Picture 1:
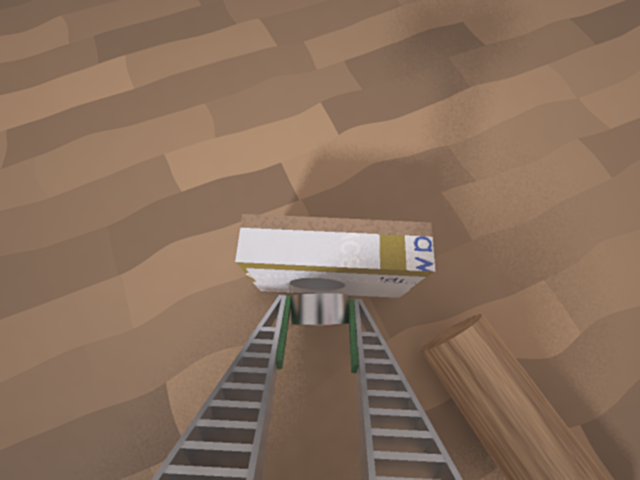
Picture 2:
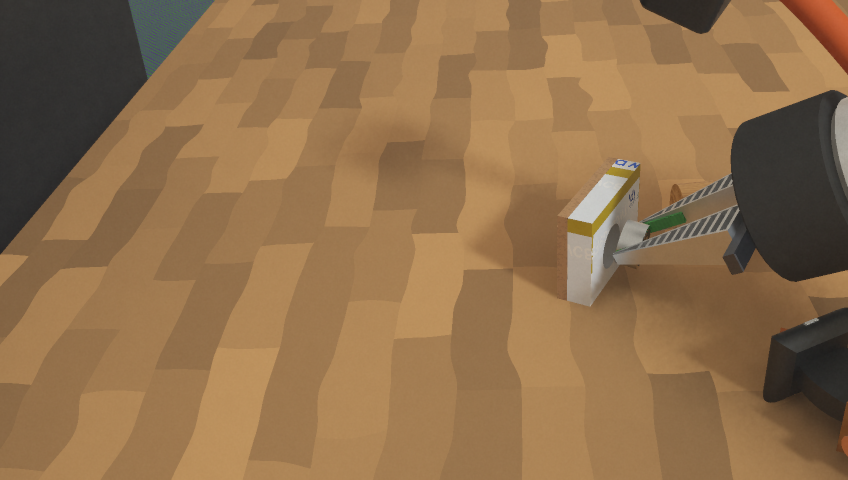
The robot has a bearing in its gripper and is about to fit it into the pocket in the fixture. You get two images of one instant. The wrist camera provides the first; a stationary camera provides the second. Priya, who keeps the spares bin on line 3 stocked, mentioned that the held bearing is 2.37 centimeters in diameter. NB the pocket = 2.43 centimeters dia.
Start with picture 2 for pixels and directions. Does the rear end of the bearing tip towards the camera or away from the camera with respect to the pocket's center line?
Away
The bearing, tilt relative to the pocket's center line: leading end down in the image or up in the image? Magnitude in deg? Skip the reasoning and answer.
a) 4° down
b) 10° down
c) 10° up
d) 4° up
d
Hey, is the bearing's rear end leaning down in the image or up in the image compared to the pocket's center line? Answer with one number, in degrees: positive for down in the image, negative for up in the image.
4
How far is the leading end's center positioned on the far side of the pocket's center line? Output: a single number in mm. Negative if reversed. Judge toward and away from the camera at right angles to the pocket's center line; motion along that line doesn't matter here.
-1.2
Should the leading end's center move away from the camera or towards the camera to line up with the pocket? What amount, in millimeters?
1.2 mm away
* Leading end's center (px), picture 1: (319, 295)
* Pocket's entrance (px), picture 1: (317, 284)
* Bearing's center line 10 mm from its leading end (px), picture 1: (319, 320)
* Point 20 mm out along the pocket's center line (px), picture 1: (314, 332)
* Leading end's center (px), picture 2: (622, 241)
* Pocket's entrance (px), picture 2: (611, 246)
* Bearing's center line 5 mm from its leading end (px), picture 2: (631, 243)
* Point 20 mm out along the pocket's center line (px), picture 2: (648, 254)
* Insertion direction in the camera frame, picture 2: [-0.86, -0.21, 0.47]
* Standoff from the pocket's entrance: 5.3 mm
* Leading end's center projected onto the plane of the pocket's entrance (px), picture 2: (612, 238)
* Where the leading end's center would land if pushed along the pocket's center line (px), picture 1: (320, 282)
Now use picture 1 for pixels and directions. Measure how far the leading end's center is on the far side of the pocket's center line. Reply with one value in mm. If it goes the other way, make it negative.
-3.9
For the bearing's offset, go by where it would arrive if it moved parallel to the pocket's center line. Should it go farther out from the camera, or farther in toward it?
Farther out from the camera, 3.9 mm.
